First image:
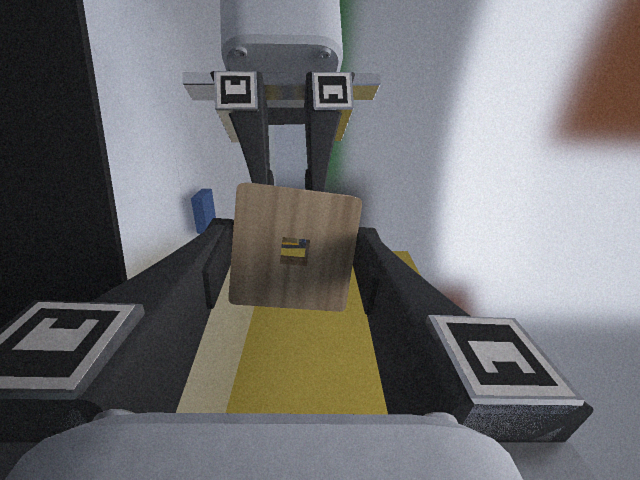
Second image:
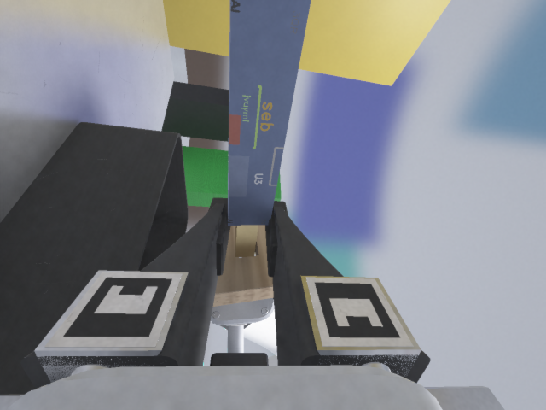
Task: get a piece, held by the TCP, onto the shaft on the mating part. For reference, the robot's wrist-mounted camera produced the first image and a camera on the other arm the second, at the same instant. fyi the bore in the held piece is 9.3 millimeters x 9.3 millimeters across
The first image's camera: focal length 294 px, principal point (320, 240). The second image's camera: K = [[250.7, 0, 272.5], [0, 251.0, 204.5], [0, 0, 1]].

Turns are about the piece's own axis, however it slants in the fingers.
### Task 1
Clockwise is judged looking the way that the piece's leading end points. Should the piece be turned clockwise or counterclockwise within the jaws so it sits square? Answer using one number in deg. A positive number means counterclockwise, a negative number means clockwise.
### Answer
3

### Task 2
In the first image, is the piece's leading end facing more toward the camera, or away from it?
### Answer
away
